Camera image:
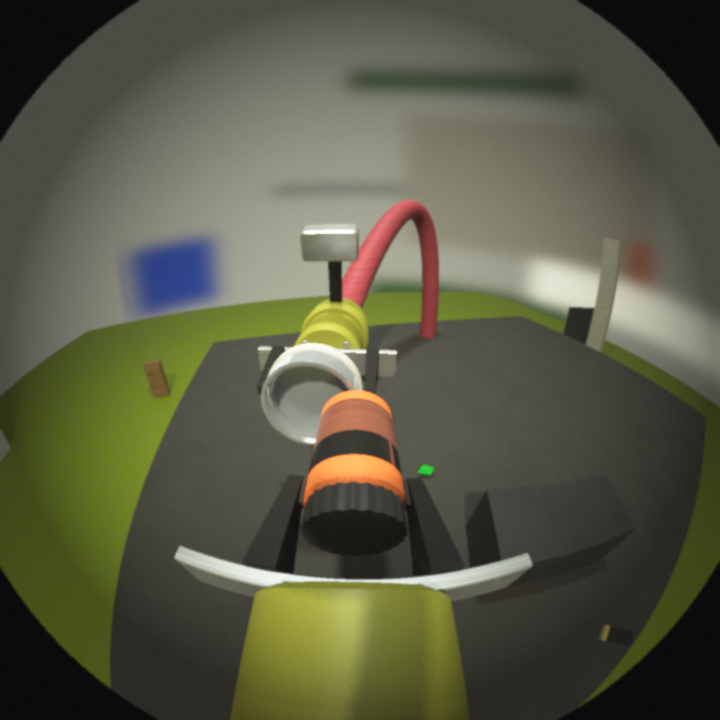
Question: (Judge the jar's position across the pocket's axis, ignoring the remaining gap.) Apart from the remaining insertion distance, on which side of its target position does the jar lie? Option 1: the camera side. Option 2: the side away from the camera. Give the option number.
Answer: 2
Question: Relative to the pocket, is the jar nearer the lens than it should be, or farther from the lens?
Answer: Farther
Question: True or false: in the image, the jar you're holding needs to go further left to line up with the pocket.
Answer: True
